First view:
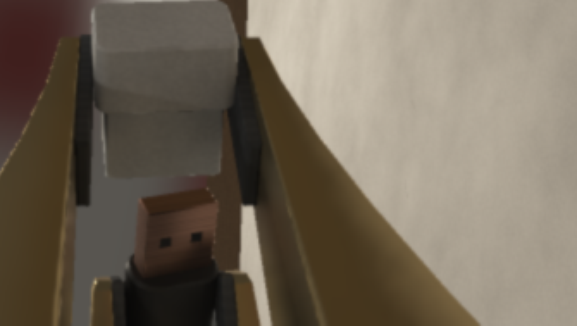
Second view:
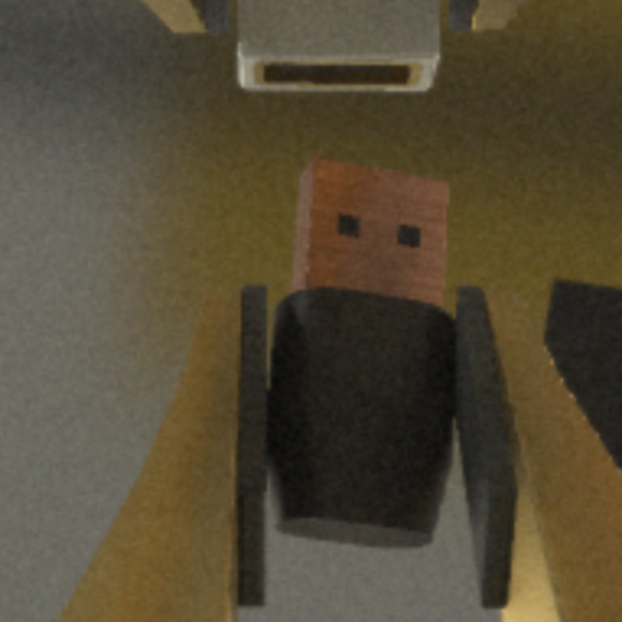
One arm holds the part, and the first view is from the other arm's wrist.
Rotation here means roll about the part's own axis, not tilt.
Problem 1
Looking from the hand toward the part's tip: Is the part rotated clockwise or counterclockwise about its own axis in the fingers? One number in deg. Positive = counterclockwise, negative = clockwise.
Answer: -16

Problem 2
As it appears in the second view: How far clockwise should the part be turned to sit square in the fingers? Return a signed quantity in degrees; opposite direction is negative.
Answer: -16
